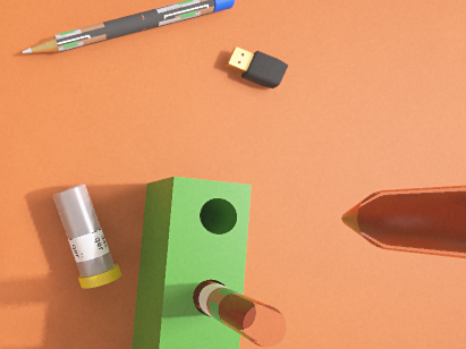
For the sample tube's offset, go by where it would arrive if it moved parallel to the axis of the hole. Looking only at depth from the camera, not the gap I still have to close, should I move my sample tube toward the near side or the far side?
Toward the near side.
